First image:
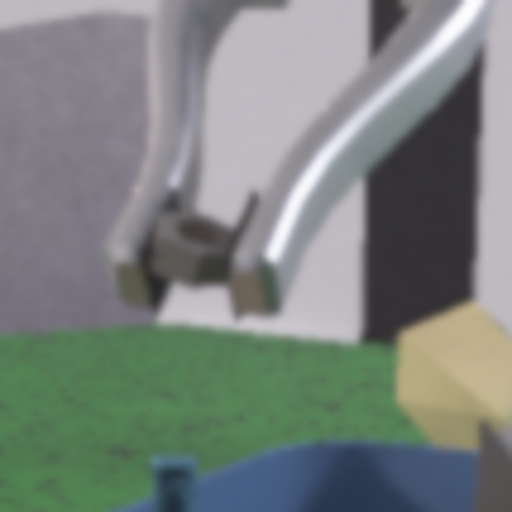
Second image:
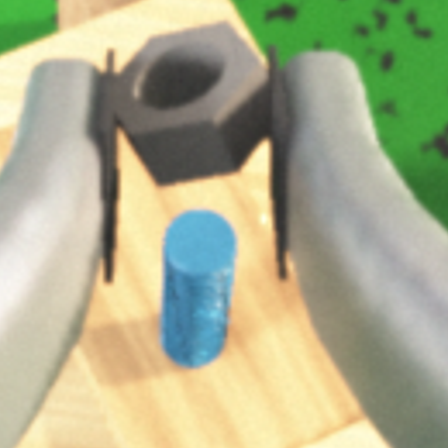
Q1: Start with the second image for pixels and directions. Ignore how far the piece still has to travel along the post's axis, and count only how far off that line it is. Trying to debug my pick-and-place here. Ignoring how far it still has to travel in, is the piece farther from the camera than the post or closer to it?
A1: Closer
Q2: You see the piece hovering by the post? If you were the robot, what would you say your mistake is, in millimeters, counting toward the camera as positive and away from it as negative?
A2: +4 mm
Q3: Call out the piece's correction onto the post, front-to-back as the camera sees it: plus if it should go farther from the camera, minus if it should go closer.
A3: +4 mm
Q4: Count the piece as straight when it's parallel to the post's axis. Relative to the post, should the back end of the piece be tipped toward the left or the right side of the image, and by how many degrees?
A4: Toward the right side, 23 degrees
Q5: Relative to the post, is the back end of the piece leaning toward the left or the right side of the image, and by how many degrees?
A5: Toward the left side, 23 degrees
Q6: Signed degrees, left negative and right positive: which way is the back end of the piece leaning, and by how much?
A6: -23°
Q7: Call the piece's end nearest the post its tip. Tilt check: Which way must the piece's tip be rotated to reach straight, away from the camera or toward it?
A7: The tip must be rotated 18° away from the camera.
